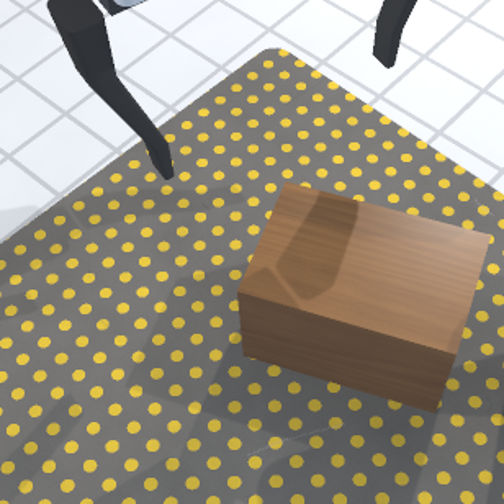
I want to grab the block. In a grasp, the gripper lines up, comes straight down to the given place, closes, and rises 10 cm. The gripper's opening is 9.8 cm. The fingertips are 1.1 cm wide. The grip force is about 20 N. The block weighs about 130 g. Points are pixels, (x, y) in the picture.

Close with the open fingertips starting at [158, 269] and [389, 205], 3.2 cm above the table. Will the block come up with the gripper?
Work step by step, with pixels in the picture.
Way in: clear.
The fingers overlap it by 1.6 cm from their tips.
They meet a corner or a slope.
That's too steep for friction to hold.
Answer: No
